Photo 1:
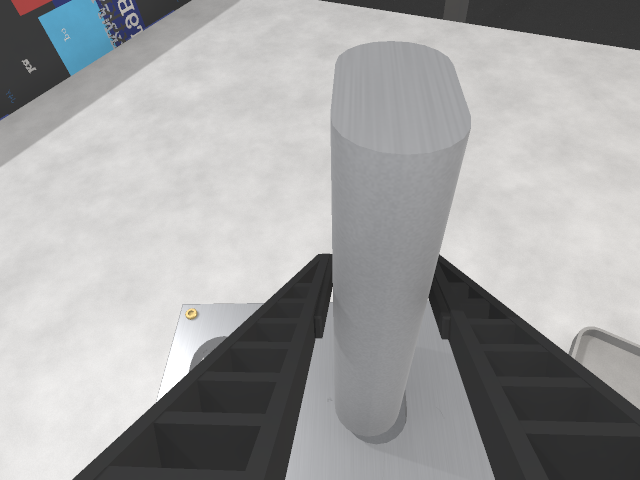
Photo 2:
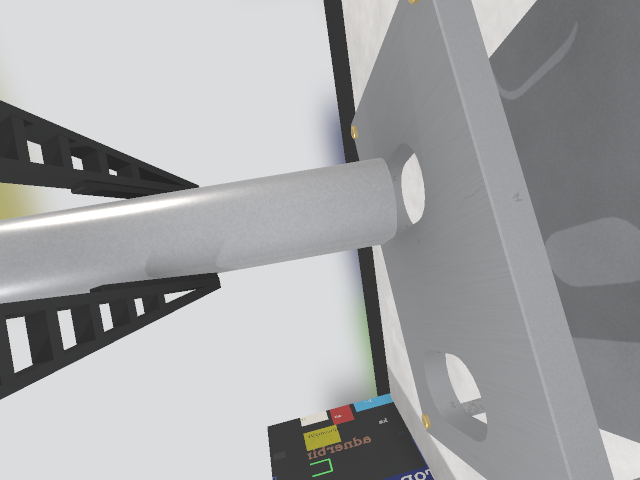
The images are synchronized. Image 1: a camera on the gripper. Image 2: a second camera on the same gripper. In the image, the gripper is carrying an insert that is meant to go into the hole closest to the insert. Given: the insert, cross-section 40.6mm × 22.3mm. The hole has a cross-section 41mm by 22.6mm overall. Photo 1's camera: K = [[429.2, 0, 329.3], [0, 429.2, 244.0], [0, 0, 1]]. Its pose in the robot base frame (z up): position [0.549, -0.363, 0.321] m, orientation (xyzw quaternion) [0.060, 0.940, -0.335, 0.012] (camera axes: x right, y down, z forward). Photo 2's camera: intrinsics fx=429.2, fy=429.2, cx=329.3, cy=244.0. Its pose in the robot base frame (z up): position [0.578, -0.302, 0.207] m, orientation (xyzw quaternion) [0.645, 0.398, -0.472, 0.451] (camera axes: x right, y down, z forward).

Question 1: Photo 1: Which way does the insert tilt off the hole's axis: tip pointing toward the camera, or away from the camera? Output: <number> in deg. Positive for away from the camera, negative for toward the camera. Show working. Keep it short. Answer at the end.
Tip at x=366, y=378
50 mm back along its center line: x=375, y=293
If it were straight, that would be at x=367, y=305
The difference has a component of 13.4 px away from the camera
At about 3.16 px/mm, that's 13.4 / 3.16 = 4.2 mm
Its tail end leans asin(4.2 / 50) = 5° that way, so its tip points toward the camera
Final answer: -5
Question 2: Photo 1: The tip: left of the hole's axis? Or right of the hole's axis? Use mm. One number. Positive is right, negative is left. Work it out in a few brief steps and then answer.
Tip at x=366, y=378, hole at x=373, y=385
Gap along the axis ≈ 6.5 mm
Pushed straight in, it lands at x=366, y=384
Its miss has a component of 7.3 px left
Scale that way ≈ 2.72 px/mm
Offset = 7.3 / 2.72 = 2.7 mm
Final answer: -2.7
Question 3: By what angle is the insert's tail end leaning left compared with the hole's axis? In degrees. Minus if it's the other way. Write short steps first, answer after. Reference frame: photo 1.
Tip at x=366, y=378
50 mm back along its center line: x=375, y=293
If it were straight, that would be at x=367, y=305
The difference has a component of 7.6 px right
At about 3.71 px/mm, that's 7.6 / 3.71 = 2.0 mm
Its tail end leans asin(2.0 / 50) = 2° that way, so its tip points left
Final answer: -2
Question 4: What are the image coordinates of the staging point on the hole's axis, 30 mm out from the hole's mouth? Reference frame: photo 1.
x=375, y=349
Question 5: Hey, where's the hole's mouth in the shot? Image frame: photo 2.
x=399, y=192
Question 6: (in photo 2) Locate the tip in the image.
x=380, y=204
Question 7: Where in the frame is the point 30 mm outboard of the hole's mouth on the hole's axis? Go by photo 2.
x=303, y=211
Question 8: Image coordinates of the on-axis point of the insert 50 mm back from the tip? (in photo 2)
x=215, y=232
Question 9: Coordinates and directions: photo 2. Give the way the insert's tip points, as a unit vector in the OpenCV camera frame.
[0.98, -0.17, 0.06]
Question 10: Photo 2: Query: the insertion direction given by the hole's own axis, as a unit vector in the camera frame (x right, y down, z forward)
[0.97, -0.21, 0.15]
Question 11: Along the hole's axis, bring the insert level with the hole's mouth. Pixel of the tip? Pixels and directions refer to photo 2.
x=401, y=200
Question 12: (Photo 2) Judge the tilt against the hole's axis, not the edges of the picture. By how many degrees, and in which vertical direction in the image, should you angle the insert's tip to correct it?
2° up
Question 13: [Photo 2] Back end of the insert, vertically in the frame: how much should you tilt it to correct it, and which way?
2°, down
